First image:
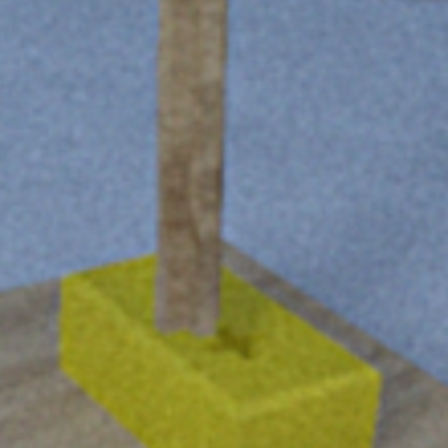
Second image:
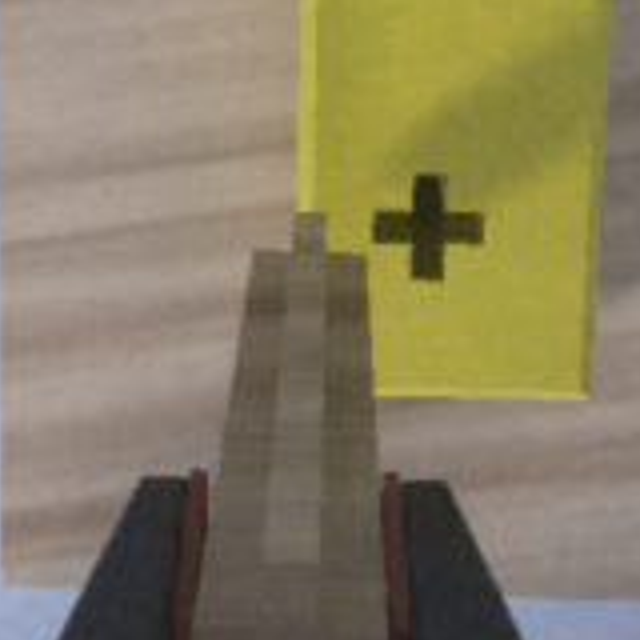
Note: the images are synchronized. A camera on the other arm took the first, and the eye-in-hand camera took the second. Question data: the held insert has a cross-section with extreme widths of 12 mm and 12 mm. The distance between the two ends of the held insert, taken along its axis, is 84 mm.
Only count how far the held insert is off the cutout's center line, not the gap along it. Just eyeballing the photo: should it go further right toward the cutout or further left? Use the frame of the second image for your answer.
It should go further right.

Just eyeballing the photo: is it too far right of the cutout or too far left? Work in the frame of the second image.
It's too far left.

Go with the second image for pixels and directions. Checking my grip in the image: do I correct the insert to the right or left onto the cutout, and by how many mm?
Right, 13 mm

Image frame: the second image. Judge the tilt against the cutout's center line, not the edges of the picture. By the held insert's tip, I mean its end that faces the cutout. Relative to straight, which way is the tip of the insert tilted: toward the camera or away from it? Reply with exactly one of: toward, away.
away

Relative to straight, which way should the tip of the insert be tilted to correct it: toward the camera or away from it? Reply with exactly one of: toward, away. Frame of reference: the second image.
toward
